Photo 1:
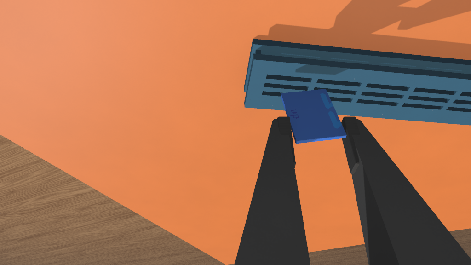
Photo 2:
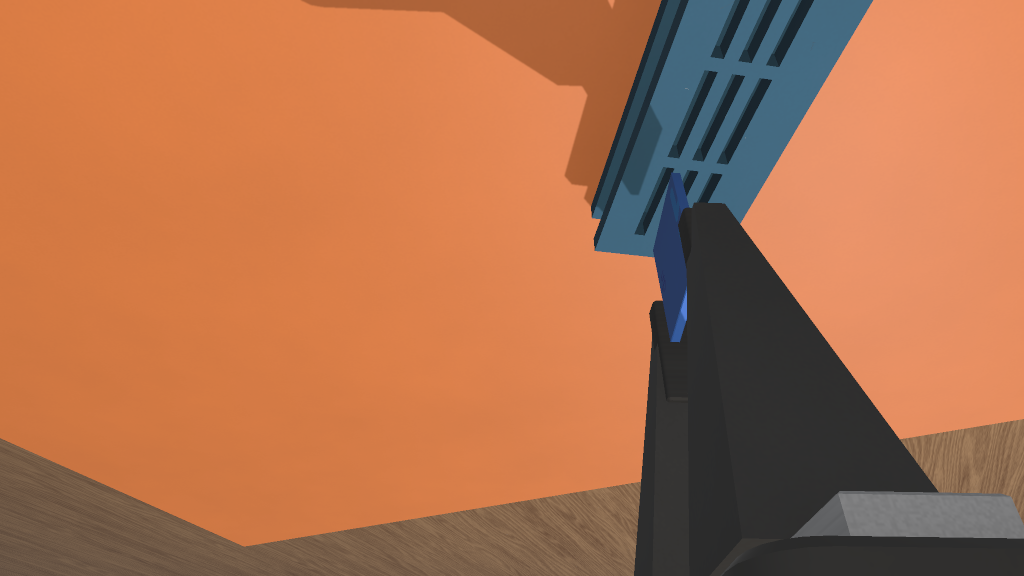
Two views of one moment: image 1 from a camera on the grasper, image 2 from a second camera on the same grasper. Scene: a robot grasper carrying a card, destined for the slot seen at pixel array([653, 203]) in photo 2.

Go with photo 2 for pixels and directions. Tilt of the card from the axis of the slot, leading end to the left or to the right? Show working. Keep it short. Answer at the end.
Leading end at (665, 213)
30 mm back along its center line: (685, 298)
If it were straight, that would be at (683, 311)
The difference has a component of 3.7 px to the right
At about 4.71 px/mm, that's 3.7 / 4.71 = 0.8 mm
Its rear end leans asin(0.8 / 30) = 2° that way, so its leading end points to the left
Answer: left
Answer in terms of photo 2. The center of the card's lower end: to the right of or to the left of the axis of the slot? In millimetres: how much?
right, 2.6 mm
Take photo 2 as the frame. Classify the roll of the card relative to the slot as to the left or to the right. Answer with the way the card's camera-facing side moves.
left
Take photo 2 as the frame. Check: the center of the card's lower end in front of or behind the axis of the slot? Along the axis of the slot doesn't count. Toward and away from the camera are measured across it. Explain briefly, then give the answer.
Photo 2: leading end at (665, 213), slot at (653, 203)
Photo 1: leading end at (303, 92), slot at (289, 78)
Let g be the gap along the axis, d the offset away from photo 2's camera, and s the offset to the right in photo 2
s ≈ 2.6 mm
In photo 2 it looks 3.0 mm out along the axis: 0.72 g + 0.7 d - 0.01 s = 3.0
In photo 1 it looks 6.1 mm across the axis (right is positive): -1.0 d + 0.09 s = 6.1
Solving: g = 9.9 mm, d = -5.9 mm
Answer: in front
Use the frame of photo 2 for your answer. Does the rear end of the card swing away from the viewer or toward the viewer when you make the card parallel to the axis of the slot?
away
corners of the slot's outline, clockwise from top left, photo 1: (266, 74), (312, 78), (310, 82), (265, 78)
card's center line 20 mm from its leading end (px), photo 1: (314, 120)
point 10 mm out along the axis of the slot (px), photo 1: (290, 91)
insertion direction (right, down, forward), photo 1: [0.00, -0.79, 0.62]
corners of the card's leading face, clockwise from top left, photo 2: (671, 172), (680, 172), (660, 250), (652, 249)
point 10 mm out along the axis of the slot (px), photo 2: (658, 231)
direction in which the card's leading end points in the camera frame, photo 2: [0.01, -0.70, 0.72]
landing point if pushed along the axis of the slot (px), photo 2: (660, 185)
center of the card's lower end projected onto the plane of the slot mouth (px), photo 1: (300, 79)
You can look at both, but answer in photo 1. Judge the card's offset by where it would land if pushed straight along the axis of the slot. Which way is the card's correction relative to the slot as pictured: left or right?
Left
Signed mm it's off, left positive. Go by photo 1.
-6.1 mm
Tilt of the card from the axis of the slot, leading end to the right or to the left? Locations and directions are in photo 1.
left
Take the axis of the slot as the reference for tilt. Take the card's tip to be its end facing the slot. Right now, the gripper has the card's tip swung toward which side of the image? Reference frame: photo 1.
Left
